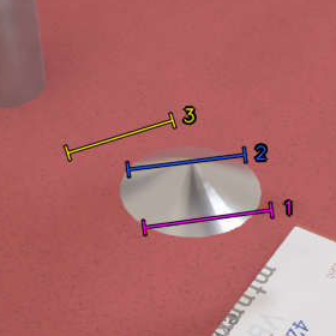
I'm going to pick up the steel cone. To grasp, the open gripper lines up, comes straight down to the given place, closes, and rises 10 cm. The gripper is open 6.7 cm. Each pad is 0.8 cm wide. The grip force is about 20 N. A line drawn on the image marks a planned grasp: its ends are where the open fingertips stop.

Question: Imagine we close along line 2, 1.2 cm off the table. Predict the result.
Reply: It slips out of the fingers as they lift.
